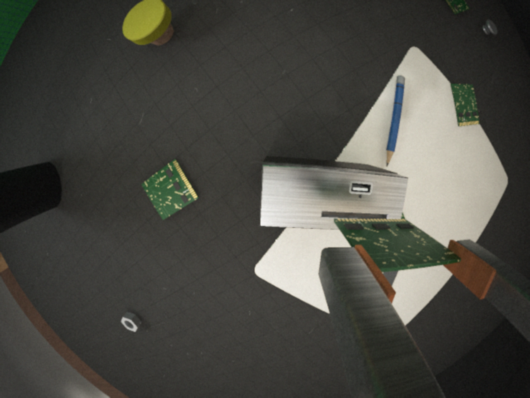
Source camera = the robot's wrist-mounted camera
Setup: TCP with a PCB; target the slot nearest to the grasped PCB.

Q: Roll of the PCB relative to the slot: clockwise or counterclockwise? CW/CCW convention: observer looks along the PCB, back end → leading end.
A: counterclockwise
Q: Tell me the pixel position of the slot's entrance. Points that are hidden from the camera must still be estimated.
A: [356, 216]
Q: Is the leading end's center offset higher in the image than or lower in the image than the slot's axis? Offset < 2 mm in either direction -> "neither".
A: higher
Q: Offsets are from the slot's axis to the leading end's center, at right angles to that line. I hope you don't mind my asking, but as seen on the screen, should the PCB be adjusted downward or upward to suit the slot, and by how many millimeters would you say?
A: Downward, 5.1 mm
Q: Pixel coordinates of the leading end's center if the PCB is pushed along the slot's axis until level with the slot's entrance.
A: [358, 208]
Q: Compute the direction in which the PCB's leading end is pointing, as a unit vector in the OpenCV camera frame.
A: [0.05, -0.25, 0.97]
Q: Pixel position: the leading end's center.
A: [371, 220]
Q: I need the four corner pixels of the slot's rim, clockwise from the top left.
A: [322, 211], [387, 215], [386, 220], [321, 217]
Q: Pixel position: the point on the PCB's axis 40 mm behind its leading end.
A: [411, 256]
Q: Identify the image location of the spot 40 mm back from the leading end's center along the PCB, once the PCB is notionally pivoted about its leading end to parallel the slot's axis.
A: [412, 257]
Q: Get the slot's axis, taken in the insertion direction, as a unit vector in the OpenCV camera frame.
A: [0.04, -0.26, 0.97]
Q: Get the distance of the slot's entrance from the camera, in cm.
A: 13.9 cm
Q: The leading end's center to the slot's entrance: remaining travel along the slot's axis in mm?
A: 20.9 mm
